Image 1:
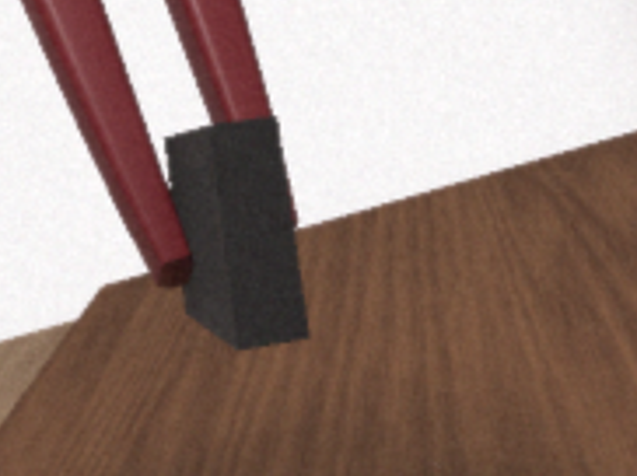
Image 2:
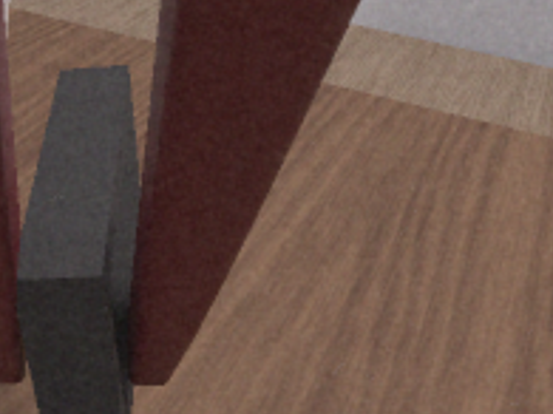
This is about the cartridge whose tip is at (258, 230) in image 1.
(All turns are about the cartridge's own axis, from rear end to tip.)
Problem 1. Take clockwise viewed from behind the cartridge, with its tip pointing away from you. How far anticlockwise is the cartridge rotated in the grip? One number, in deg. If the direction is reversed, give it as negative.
7.9
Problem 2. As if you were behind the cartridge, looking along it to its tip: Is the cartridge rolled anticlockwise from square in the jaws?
yes
